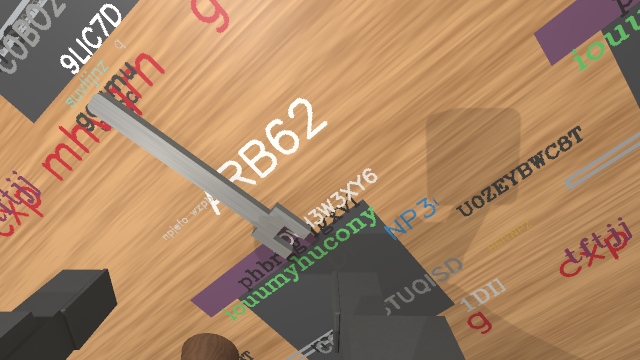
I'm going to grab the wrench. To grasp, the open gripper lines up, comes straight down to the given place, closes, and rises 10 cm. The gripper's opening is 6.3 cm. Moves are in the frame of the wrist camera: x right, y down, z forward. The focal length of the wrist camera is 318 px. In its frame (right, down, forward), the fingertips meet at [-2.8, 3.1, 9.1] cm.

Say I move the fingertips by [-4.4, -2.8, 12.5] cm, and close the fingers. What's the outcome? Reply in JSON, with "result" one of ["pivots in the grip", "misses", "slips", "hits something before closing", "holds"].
{"result": "holds"}

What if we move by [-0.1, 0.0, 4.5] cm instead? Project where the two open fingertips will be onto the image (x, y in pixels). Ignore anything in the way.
[178, 251] and [325, 253]

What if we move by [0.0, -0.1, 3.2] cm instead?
[166, 256] and [329, 257]

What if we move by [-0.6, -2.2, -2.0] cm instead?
[31, 216] and [309, 219]

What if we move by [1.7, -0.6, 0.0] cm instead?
[174, 264] and [392, 266]
